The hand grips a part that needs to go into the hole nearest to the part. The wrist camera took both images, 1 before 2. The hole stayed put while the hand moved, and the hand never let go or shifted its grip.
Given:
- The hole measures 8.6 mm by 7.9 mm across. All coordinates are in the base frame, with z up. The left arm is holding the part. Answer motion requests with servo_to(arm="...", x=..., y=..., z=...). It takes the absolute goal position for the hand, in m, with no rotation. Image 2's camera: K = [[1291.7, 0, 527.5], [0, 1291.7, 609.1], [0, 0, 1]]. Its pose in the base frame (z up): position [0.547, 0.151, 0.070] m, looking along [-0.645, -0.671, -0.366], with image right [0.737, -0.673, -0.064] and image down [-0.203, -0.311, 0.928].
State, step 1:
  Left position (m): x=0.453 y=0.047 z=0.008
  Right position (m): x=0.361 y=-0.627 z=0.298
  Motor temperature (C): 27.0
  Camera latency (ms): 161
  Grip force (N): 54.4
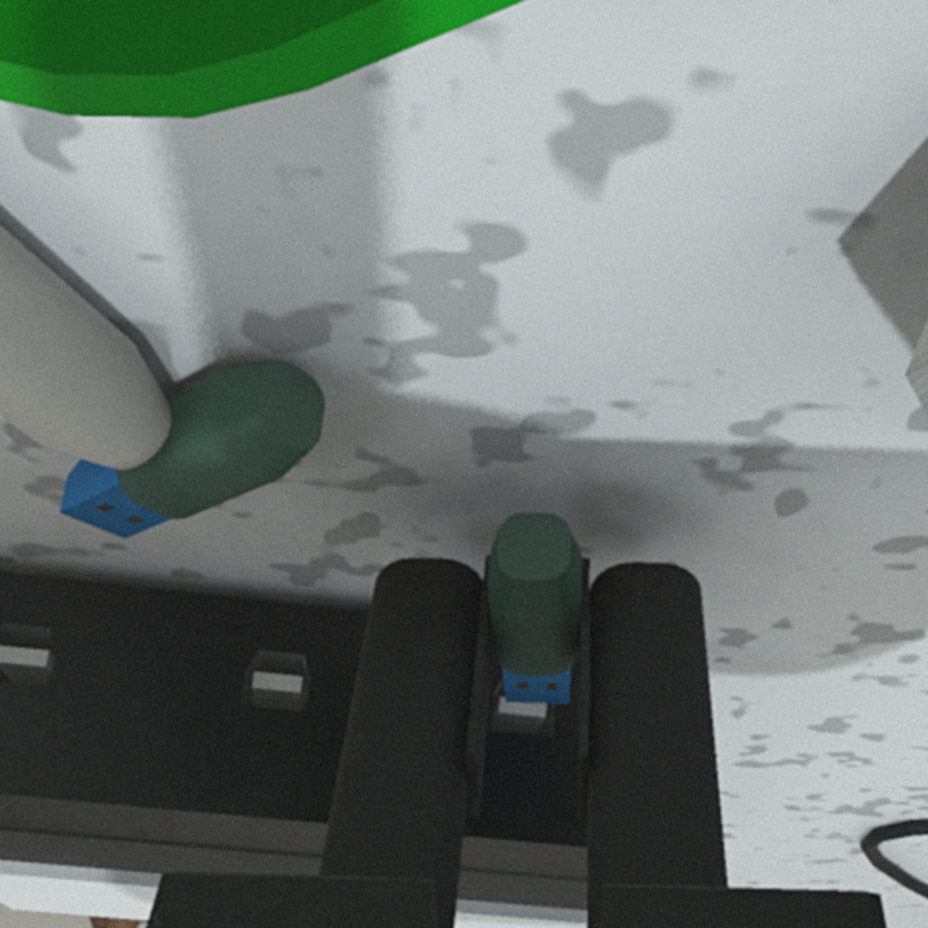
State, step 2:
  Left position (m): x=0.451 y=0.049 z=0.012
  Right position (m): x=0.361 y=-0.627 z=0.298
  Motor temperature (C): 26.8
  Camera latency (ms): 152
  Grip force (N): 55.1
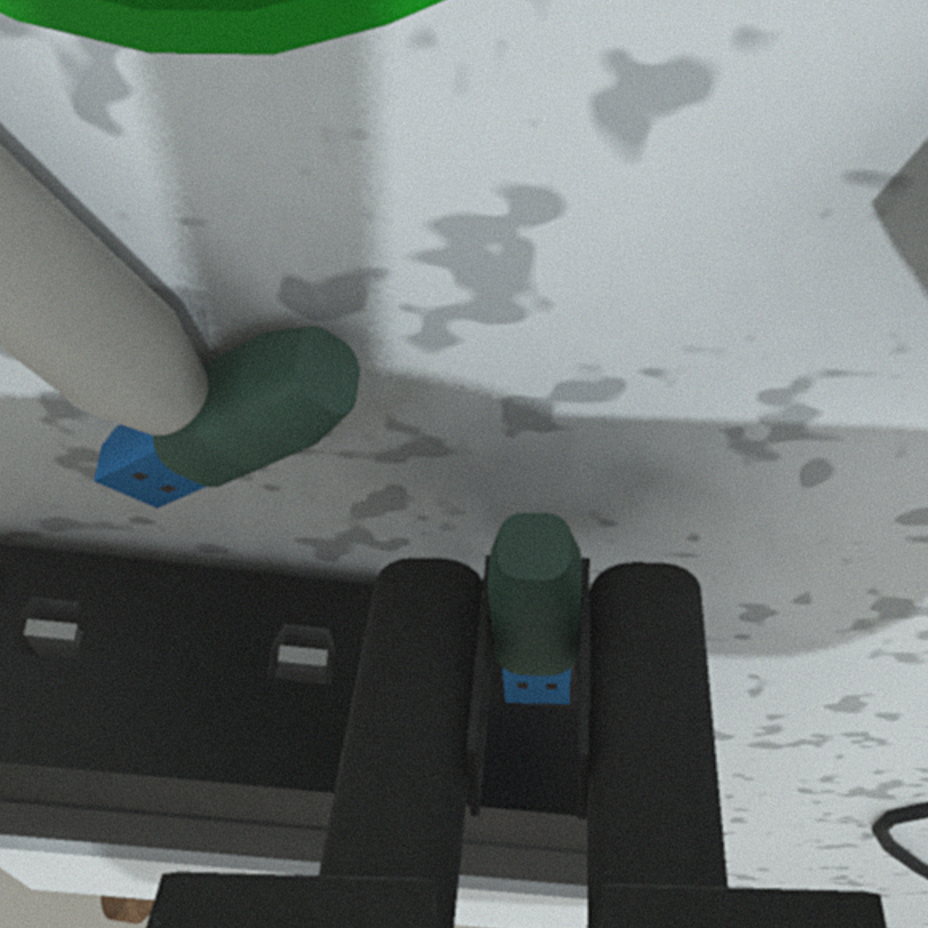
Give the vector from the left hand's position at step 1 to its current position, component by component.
x=-0.002 y=0.002 z=0.004
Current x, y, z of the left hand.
x=0.451 y=0.049 z=0.012
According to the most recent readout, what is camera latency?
152 ms
